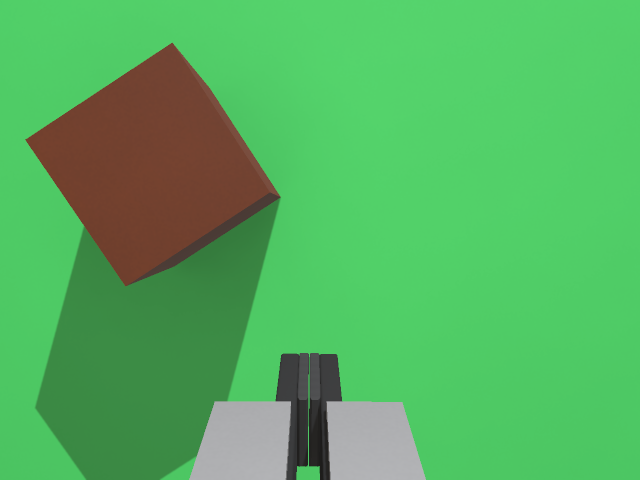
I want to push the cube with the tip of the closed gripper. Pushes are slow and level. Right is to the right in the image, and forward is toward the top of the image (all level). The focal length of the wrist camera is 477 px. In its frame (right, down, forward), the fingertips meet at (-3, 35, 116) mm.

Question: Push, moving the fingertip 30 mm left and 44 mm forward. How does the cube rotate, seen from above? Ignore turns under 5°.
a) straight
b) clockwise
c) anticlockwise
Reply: a
